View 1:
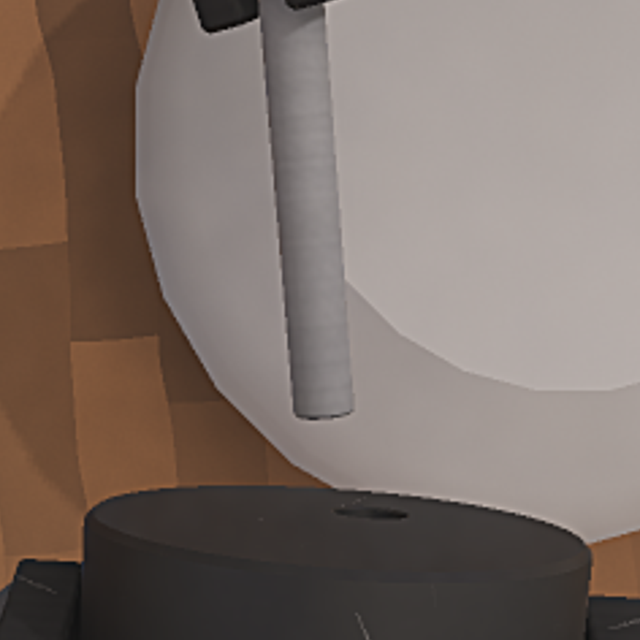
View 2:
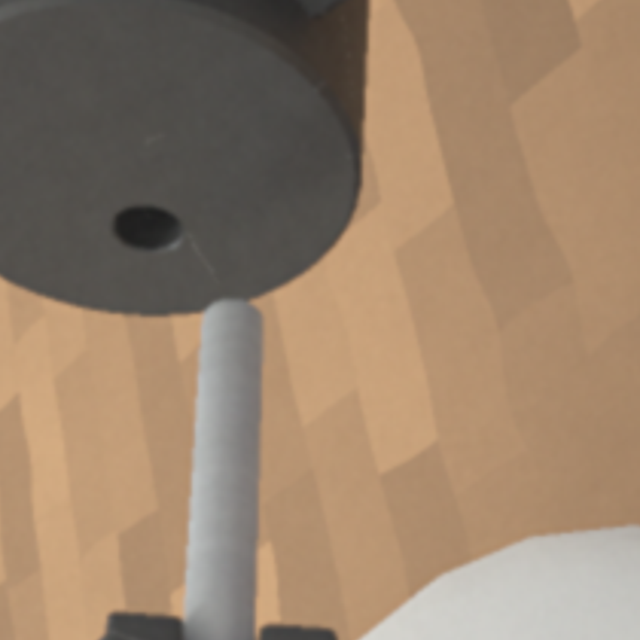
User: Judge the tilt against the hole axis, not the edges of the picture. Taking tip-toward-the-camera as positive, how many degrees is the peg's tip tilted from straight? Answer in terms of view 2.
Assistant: -10 degrees
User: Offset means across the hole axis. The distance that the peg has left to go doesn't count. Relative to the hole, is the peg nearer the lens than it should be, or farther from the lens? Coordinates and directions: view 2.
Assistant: Farther
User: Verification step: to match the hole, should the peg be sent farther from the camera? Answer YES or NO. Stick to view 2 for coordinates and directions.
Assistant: NO
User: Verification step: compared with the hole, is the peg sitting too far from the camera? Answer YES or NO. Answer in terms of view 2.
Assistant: YES
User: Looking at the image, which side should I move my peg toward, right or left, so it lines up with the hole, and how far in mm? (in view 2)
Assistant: Left, 7.6 mm
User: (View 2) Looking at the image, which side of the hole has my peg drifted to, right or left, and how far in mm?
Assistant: Right, 7.6 mm
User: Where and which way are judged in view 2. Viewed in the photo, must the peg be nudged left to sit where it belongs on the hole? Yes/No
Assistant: Yes
